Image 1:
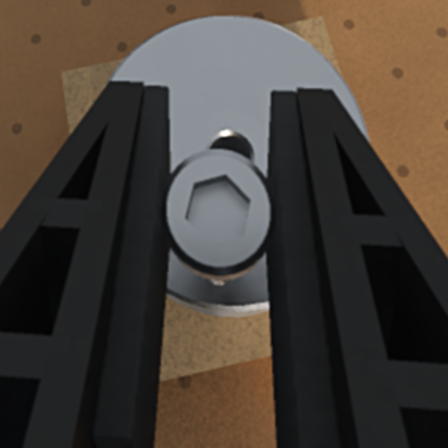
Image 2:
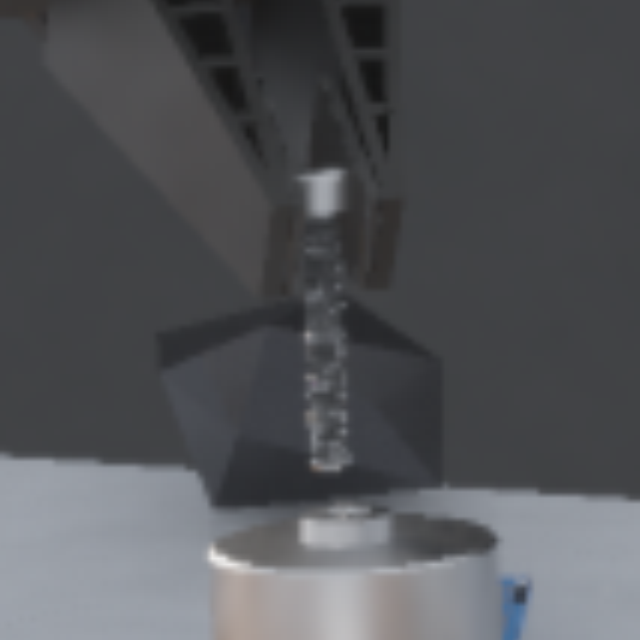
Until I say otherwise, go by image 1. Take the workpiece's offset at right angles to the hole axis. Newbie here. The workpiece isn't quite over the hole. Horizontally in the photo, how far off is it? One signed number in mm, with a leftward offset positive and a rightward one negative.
+2.4 mm
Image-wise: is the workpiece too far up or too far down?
Too far down
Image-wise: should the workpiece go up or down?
Up
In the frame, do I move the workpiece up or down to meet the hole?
up
